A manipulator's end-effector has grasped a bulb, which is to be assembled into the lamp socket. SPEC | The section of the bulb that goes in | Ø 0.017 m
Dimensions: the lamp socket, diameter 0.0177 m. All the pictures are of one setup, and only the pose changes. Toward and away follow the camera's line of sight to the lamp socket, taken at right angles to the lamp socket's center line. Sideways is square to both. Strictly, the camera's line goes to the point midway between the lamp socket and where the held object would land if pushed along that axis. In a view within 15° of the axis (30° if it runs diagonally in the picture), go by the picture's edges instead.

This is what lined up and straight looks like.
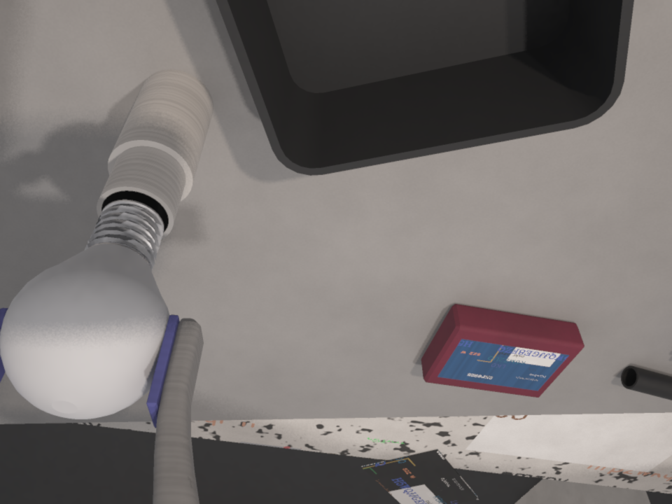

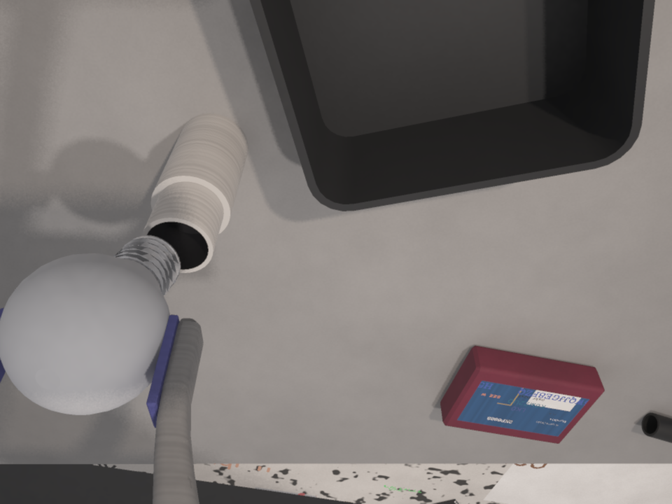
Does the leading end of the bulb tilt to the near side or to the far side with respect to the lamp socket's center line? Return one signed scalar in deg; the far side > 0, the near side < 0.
+13
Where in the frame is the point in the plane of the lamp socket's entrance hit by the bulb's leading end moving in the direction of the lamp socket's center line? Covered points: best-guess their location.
(157, 250)
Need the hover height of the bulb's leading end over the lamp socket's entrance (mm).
5.2 mm

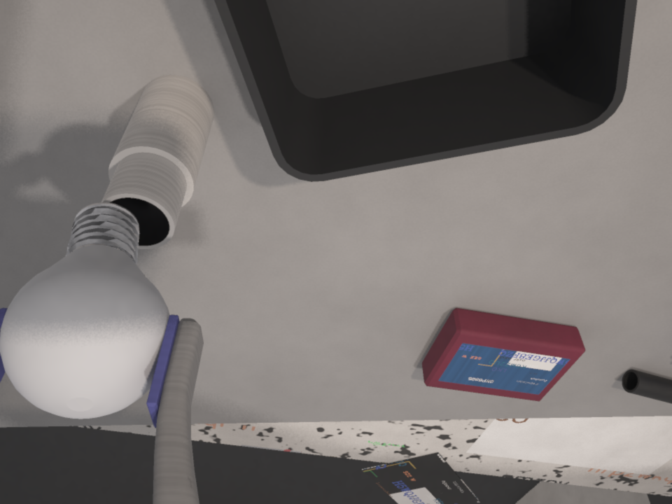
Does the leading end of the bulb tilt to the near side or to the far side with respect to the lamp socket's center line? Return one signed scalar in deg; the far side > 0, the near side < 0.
+6
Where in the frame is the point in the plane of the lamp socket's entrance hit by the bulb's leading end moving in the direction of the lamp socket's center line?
(108, 221)
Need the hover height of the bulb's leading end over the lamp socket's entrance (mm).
1.6 mm

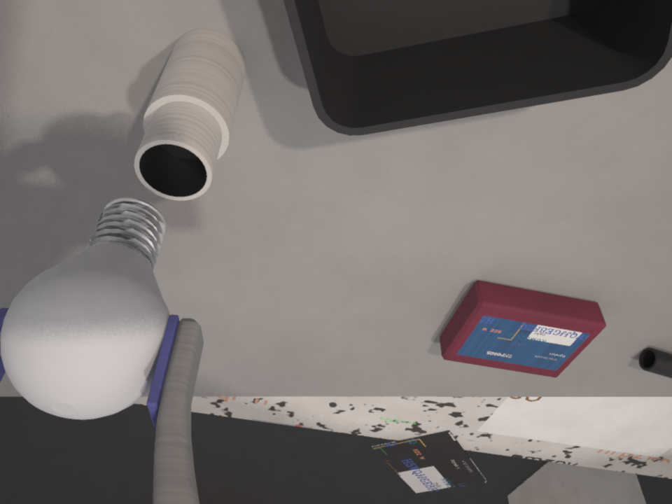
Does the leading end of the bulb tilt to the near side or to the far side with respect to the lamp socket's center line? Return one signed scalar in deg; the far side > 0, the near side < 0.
-1
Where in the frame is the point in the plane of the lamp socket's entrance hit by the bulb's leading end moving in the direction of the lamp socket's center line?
(143, 197)
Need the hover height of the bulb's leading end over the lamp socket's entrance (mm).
8.7 mm

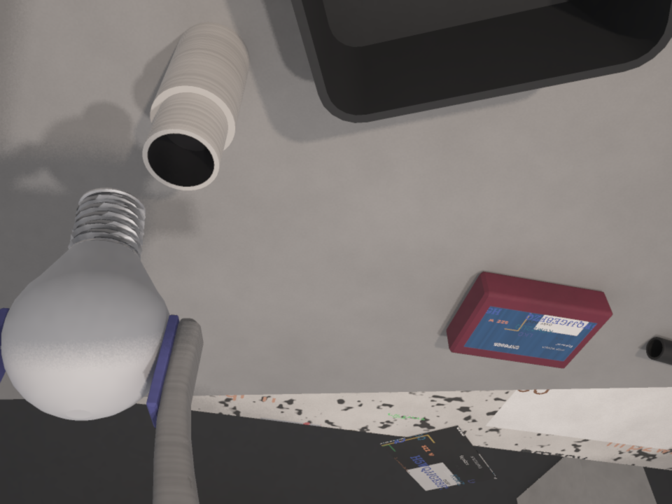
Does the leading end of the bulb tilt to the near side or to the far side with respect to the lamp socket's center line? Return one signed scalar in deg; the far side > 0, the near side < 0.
-6
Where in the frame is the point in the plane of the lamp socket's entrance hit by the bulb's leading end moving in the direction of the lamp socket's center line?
(125, 177)
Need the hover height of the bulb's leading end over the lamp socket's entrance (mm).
12.6 mm

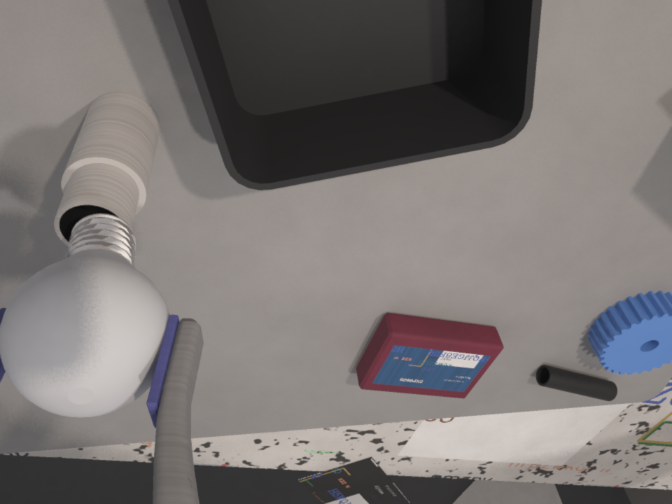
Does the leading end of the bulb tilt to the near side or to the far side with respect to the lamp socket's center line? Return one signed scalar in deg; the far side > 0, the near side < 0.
+8
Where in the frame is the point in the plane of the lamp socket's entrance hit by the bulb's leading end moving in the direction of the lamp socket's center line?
(108, 223)
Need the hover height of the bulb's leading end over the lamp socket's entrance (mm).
6.4 mm

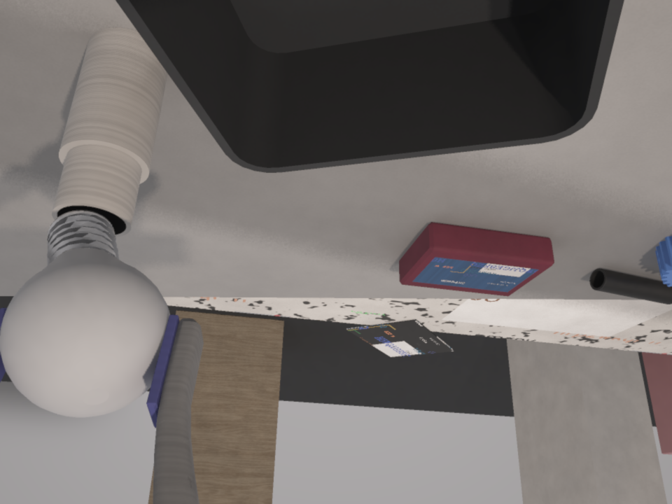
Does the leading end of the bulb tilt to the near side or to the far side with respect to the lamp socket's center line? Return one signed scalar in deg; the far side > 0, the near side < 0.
+31
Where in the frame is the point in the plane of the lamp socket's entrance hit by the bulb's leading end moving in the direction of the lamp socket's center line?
(84, 220)
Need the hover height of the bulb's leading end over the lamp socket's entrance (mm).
4.3 mm

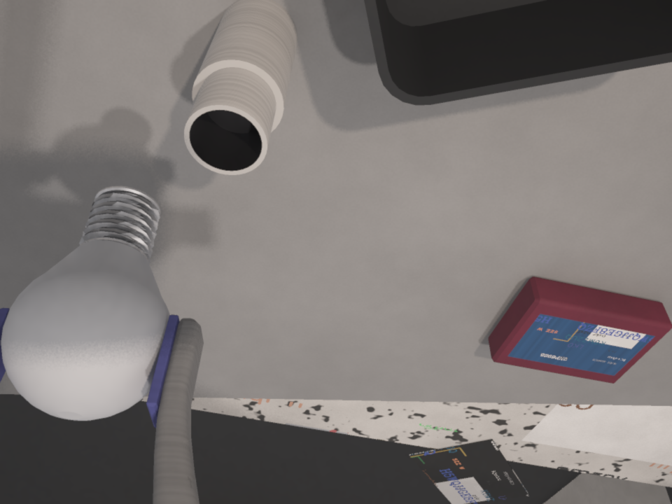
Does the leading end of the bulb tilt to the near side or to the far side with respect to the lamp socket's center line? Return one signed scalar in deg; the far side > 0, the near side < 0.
-9
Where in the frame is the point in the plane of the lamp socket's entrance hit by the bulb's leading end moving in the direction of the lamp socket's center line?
(134, 192)
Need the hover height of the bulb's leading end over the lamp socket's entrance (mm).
5.2 mm
